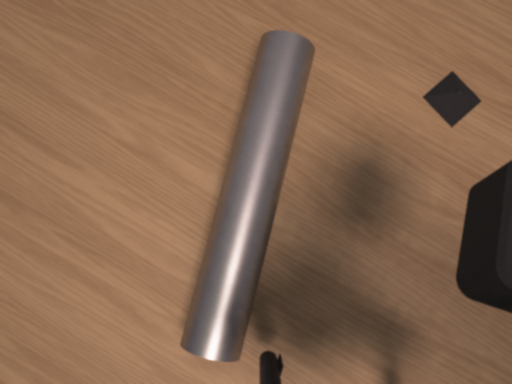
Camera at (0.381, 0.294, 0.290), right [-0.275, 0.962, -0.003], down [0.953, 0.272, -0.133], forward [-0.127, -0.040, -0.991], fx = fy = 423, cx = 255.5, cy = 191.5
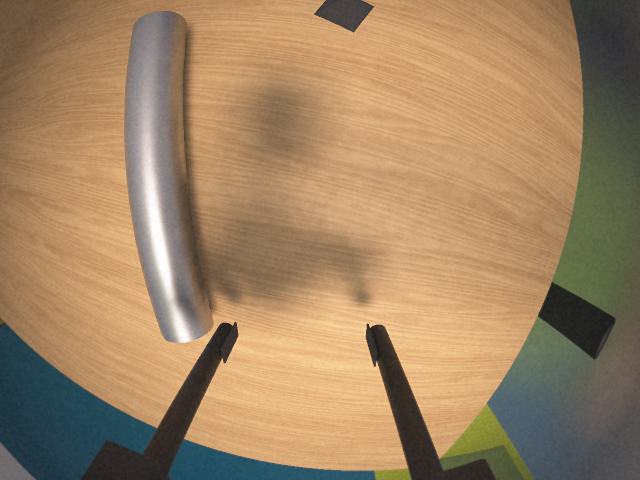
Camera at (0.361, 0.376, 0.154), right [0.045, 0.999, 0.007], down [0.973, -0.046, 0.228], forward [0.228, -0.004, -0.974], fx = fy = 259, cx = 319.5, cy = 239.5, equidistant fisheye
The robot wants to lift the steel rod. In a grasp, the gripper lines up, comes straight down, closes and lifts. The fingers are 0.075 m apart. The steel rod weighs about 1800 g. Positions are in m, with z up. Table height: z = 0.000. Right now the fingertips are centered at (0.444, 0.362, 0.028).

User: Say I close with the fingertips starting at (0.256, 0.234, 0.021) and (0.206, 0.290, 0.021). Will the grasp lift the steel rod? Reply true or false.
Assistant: false
